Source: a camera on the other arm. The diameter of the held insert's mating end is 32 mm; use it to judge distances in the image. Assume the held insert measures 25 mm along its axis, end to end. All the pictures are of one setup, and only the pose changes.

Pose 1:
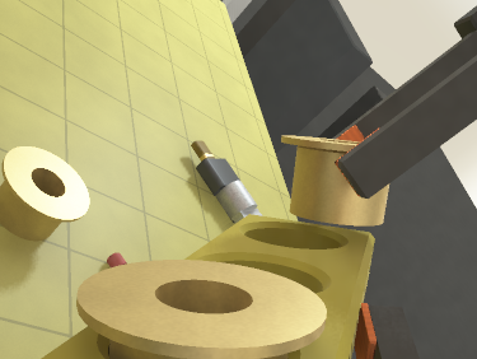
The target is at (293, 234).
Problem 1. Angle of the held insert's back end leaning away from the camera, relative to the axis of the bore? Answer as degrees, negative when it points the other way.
2
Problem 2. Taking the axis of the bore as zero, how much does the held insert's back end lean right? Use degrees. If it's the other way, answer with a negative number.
0
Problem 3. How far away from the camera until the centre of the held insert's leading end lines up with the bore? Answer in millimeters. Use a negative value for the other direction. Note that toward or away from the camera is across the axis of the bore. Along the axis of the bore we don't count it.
-11.0
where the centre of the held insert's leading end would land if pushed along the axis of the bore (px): (333, 232)

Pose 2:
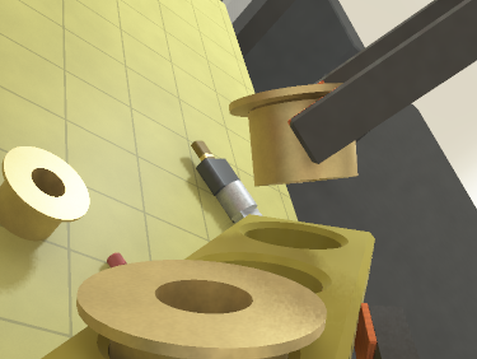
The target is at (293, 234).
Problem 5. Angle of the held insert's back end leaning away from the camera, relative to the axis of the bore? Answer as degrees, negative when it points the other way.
9
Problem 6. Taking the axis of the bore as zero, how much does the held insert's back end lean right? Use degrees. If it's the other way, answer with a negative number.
-12
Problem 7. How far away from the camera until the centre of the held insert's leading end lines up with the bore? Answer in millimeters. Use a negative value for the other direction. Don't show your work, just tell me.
6.2
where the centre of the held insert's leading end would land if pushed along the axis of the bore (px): (297, 239)

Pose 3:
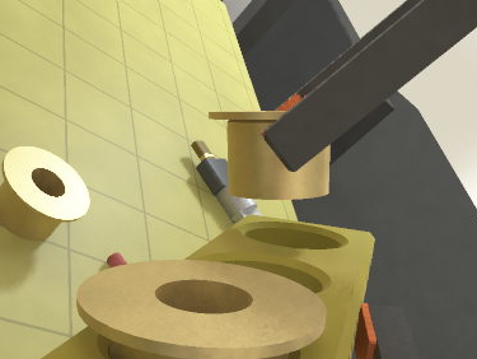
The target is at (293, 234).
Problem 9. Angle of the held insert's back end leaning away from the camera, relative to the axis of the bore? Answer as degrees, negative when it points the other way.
1
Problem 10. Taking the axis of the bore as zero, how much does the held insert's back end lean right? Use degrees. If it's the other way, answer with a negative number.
-6
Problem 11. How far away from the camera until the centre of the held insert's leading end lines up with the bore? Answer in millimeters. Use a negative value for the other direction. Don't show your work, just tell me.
3.1
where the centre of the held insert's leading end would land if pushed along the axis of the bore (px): (273, 234)

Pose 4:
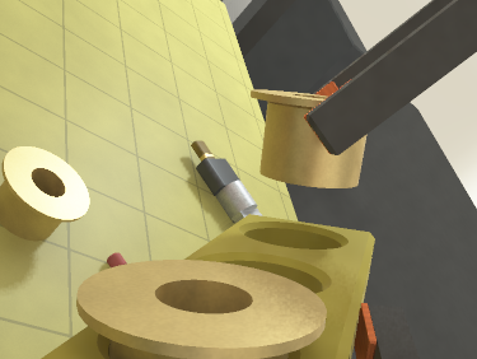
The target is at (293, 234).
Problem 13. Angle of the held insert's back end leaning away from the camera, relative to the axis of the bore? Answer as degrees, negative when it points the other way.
-2
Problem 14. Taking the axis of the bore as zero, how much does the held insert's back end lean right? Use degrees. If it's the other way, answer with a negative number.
1
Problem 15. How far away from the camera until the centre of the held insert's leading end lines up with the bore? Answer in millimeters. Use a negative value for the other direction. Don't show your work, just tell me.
-2.1
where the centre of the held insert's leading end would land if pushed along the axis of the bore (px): (301, 233)

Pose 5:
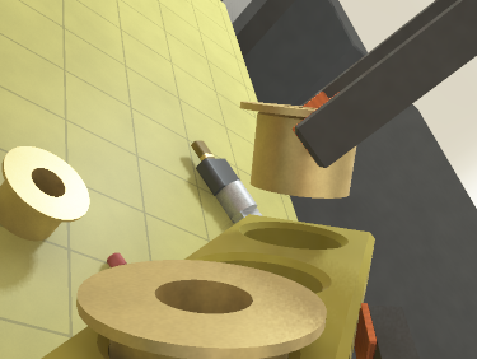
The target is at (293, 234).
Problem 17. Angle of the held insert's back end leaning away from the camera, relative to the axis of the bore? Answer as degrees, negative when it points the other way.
0
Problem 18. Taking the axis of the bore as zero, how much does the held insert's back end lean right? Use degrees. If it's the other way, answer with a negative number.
0
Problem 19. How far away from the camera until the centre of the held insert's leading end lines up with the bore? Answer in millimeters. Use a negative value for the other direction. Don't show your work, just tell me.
0.0
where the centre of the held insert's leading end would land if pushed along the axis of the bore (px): (293, 234)

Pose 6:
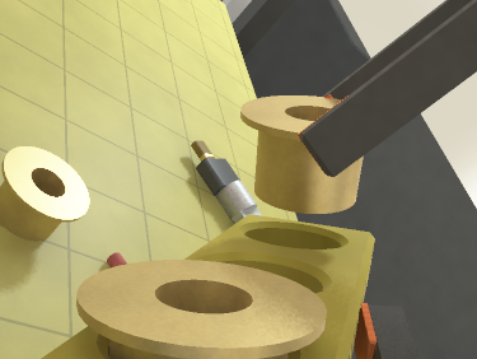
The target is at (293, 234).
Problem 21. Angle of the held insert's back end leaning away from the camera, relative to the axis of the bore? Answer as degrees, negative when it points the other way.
-13
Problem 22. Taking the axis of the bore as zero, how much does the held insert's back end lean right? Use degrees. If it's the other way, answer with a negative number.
-1
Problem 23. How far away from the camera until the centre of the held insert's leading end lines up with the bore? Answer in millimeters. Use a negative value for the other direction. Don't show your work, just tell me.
5.5
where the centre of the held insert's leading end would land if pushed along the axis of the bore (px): (298, 238)

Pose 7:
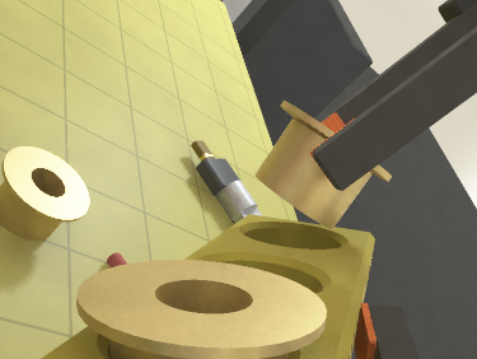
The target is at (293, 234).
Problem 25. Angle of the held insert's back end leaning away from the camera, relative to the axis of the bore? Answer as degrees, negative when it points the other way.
5
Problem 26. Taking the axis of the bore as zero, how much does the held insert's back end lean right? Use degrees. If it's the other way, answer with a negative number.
28
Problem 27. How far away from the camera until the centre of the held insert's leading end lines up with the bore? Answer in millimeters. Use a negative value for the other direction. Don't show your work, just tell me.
-7.4
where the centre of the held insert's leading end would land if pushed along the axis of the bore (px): (290, 229)

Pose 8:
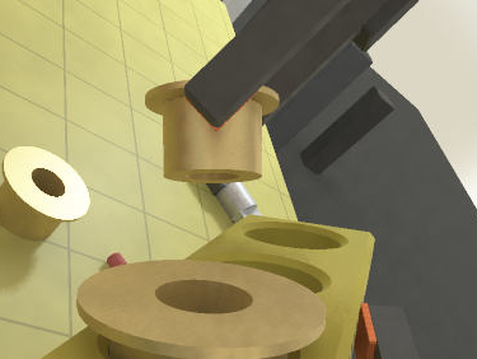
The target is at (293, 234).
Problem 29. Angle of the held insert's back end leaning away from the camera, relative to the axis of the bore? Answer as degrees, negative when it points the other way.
16
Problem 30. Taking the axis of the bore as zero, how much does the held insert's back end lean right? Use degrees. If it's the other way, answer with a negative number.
-6
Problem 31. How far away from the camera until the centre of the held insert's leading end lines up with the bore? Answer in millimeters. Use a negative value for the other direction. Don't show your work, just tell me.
-1.4
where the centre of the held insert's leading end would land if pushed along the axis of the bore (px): (209, 224)
